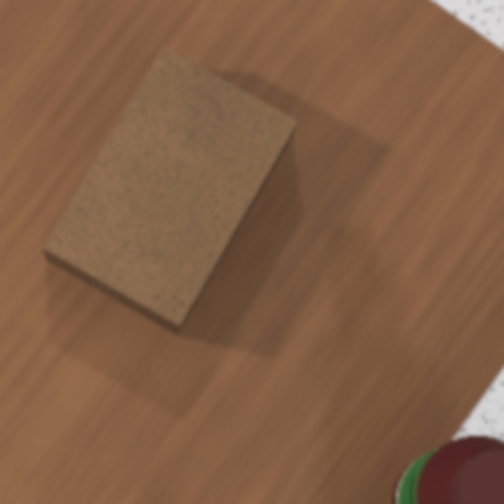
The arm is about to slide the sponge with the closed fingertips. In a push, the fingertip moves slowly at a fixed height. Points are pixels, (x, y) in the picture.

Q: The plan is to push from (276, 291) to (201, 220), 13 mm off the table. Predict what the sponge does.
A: It slides along with almost no turn.
